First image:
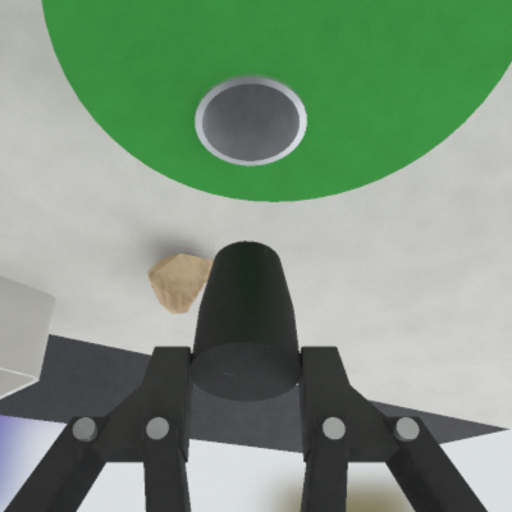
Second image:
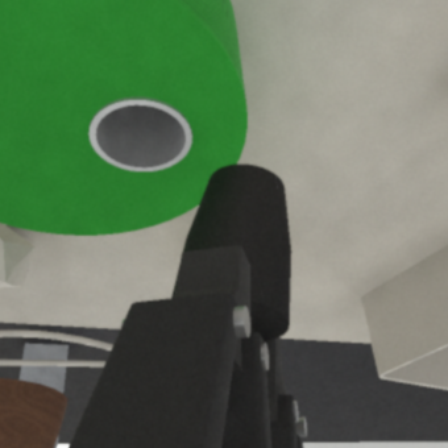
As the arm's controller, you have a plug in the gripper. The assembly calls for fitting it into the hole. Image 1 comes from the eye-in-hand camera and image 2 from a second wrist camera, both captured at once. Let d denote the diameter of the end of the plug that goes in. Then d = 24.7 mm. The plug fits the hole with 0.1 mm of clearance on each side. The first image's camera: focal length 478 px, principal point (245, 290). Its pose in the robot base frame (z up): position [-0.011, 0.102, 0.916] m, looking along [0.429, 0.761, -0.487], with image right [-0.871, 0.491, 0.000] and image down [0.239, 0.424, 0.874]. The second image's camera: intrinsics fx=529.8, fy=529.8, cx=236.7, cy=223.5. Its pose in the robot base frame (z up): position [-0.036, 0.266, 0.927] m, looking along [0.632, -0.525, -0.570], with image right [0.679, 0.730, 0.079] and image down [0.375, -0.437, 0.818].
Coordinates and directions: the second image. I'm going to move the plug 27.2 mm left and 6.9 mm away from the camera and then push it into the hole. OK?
No. Swing the plug's tail end 11° right and 4° toward the camera, pivoting on its leading end. Then make that move, and push it straight in.
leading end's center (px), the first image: (247, 265)
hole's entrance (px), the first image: (250, 125)
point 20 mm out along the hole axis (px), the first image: (251, 185)
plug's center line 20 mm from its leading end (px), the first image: (246, 322)
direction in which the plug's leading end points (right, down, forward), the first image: [0.01, -0.75, 0.66]
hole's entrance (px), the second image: (141, 138)
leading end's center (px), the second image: (246, 187)
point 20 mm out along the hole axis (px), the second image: (139, 194)
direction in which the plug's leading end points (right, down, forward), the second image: [0.12, -0.85, 0.52]
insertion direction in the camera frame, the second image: [-0.08, -0.82, 0.57]
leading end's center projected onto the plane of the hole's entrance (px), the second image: (238, 118)
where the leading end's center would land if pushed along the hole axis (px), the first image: (247, 197)
